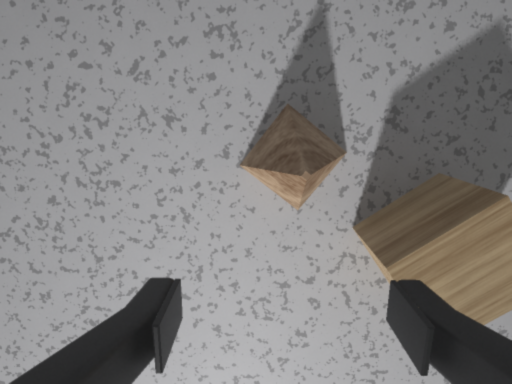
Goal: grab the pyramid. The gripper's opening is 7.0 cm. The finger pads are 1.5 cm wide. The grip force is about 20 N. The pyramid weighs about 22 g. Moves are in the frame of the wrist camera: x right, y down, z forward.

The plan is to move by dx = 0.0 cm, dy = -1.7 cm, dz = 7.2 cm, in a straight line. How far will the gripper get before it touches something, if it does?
About 4.6 cm

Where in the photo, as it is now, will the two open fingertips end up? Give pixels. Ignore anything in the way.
(211, 226) and (336, 227)

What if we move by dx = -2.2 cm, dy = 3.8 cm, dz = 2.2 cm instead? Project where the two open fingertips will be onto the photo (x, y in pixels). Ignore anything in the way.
(141, 374) and (312, 376)

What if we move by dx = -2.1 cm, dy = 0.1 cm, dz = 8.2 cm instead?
(177, 255) and (296, 256)

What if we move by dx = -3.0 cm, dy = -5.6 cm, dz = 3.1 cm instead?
(129, 147) and (290, 148)

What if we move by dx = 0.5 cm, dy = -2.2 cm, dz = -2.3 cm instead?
(182, 244) and (441, 246)
